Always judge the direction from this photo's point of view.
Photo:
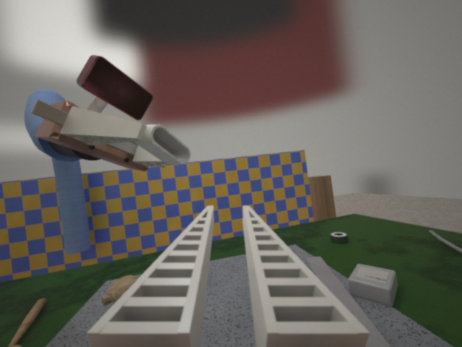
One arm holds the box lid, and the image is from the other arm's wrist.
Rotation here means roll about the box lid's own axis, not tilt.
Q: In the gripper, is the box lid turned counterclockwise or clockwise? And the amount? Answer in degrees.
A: 9° clockwise
